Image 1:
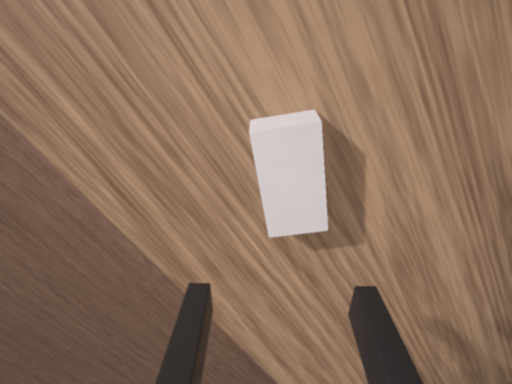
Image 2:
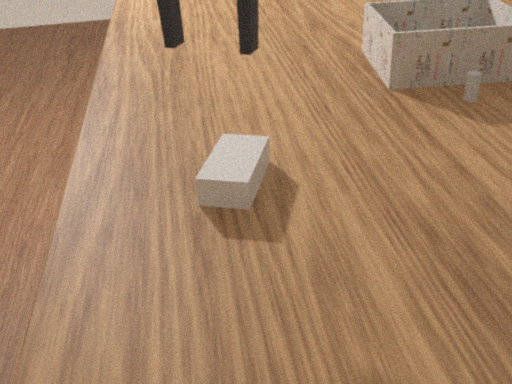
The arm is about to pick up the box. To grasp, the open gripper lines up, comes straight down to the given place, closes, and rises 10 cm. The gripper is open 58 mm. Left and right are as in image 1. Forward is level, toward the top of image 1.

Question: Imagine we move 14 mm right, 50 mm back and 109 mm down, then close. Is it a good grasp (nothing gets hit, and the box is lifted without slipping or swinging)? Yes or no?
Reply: No
